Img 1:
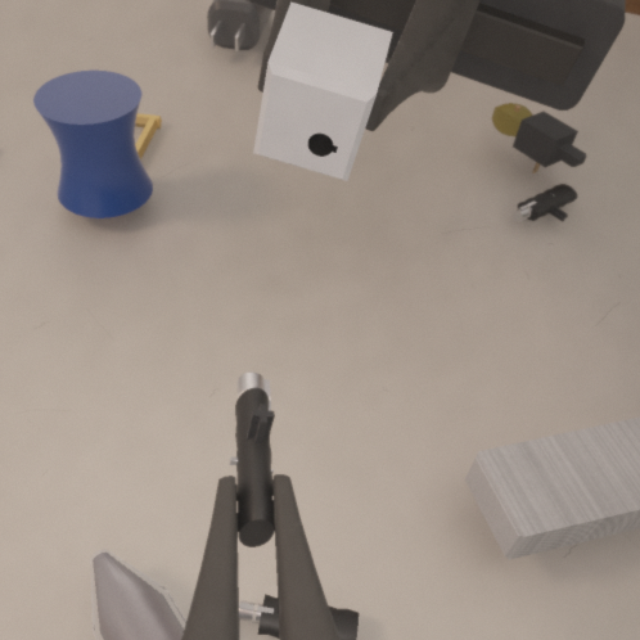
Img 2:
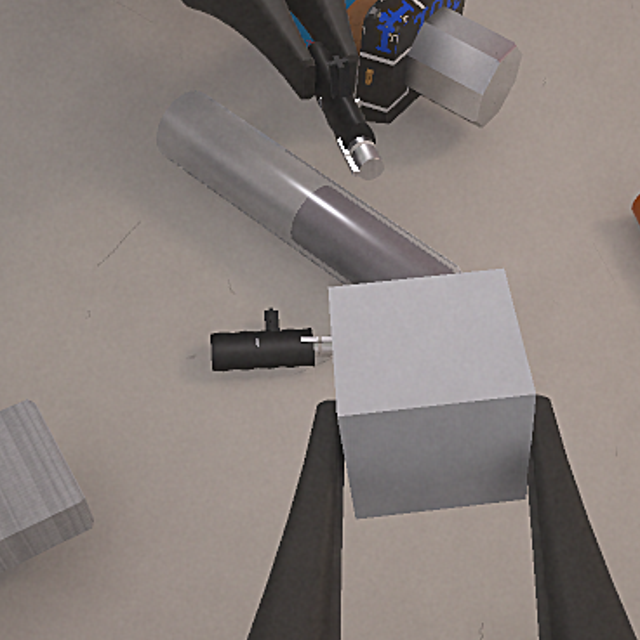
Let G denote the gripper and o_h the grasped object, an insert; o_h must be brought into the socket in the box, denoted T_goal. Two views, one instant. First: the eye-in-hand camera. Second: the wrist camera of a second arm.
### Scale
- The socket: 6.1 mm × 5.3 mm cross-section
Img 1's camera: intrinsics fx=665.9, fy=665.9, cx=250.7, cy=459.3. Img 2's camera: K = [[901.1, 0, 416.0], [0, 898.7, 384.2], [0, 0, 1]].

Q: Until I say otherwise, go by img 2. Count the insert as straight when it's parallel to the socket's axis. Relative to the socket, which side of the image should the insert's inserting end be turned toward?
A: Left
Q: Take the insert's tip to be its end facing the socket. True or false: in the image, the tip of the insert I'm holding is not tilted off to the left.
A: True
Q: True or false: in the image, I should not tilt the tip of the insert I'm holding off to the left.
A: False
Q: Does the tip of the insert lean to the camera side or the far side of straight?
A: It leans to the far side, by 8°.
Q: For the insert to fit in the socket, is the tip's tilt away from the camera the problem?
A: Yes
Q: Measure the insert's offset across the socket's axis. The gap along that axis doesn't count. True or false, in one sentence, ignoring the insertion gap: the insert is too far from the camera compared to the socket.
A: True, it is too far from the camera.
